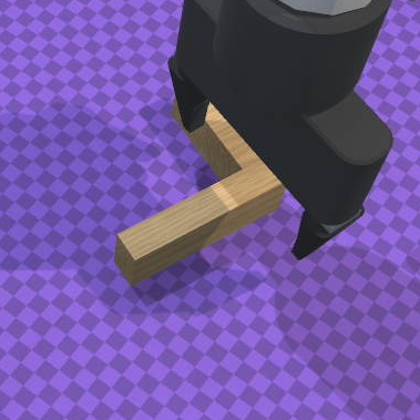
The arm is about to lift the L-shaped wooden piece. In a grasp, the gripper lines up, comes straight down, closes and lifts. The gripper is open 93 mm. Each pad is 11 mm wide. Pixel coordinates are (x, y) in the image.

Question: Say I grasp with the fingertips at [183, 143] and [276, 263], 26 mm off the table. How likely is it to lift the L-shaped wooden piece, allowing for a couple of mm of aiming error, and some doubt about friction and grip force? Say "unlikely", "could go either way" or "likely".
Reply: likely
